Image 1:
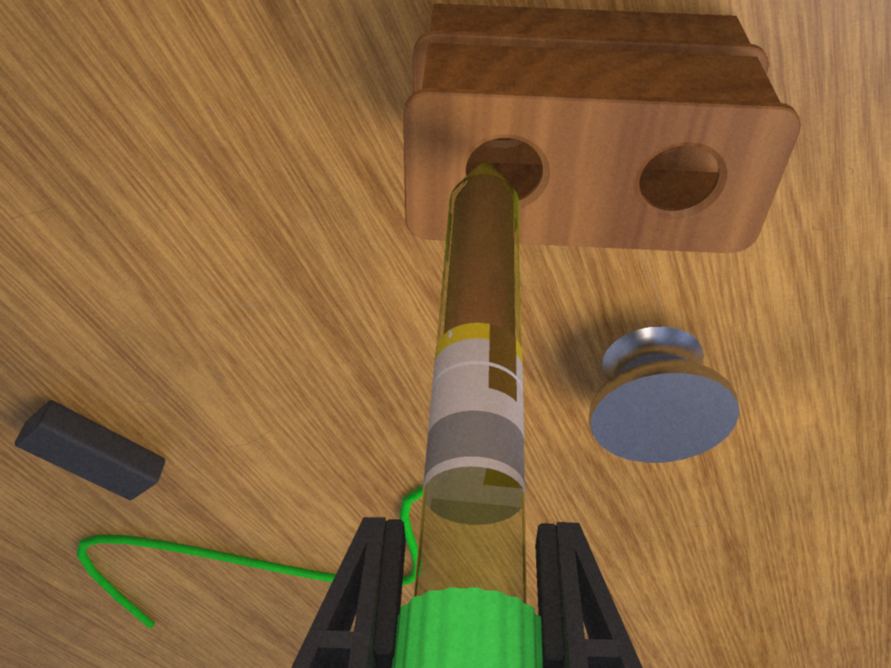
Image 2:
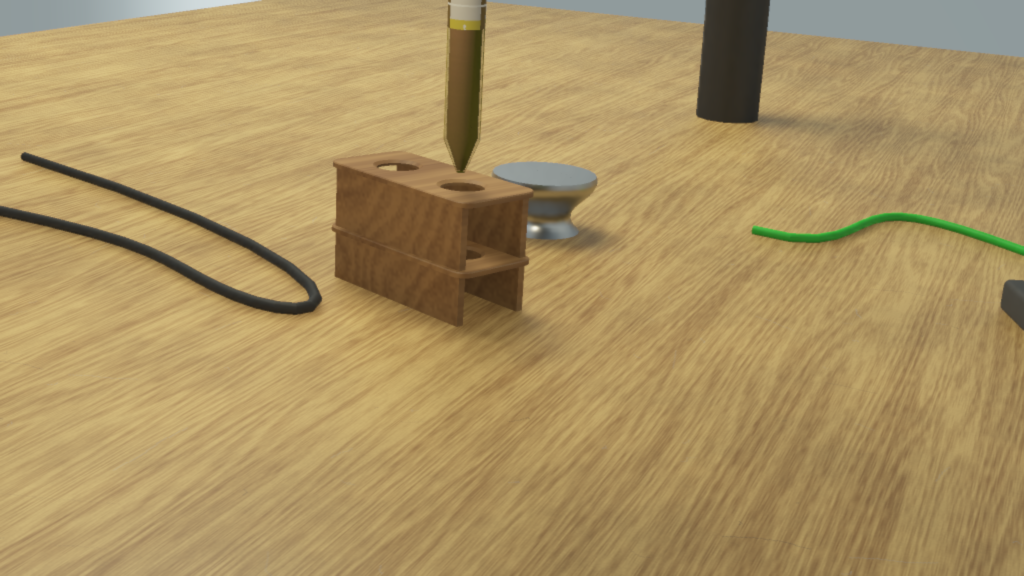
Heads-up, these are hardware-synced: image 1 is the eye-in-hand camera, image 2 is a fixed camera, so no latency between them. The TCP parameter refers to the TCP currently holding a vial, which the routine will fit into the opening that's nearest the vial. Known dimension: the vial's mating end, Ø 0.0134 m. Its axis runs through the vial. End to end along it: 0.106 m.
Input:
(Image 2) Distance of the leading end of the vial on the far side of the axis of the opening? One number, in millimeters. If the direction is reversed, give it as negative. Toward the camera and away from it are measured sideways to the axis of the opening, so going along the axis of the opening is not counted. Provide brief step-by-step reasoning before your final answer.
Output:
Image 2: leading end at (460, 172), opening at (462, 185)
Image 1: leading end at (485, 169), opening at (504, 174)
Let g be the gap along the axis, d the offset away from image 2's camera, and s the offset to the right in image 2
s ≈ -1.0 mm
In image 2 it looks 4.7 mm out along the axis: 0.97 g + 0.23 d = 4.7
In image 1 it looks -3.9 mm across the axis (right is positive): 0.67 d - 0.74 s = -3.9
Solving: g = 6.5 mm, d = -6.9 mm
Answer: -6.9

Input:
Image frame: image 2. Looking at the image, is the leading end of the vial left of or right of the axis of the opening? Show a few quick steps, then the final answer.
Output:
Leading end at (460, 172), opening at (462, 185)
Gap along the axis ≈ 6.5 mm
Pushed straight in, it lands at (459, 189)
Its miss has a component of 2.6 px left
Scale that way ≈ 2.72 px/mm
Offset = 2.6 / 2.72 = 1.0 mm
Answer: left

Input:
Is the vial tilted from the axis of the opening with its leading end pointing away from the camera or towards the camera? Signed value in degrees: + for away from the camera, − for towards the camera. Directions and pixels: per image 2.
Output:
+1

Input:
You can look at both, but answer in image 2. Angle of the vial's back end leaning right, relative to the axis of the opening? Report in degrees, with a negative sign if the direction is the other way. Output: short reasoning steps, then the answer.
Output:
Leading end at (460, 172)
50 mm back along its center line: (466, 34)
If it were straight, that would be at (467, 33)
The difference has a component of 1.0 px left
At about 2.84 px/mm, that's 1.0 / 2.84 = 0.4 mm
Its back end leans asin(0.4 / 50) = 0° that way
Answer: 0
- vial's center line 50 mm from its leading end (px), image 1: (479, 343)
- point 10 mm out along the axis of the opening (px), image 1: (504, 202)
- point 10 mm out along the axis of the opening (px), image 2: (463, 158)
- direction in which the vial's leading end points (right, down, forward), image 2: [-0.05, 0.94, 0.33]
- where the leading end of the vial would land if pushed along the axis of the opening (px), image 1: (485, 152)

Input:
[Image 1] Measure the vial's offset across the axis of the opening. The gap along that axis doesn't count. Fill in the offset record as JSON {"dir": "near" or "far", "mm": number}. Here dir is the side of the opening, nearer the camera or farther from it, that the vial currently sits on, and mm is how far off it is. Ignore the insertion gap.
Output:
{"dir": "near", "mm": 5.6}

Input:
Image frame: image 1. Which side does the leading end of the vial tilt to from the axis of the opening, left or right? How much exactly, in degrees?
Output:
right, 1°

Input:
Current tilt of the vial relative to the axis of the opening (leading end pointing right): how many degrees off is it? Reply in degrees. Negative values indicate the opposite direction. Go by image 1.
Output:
+1
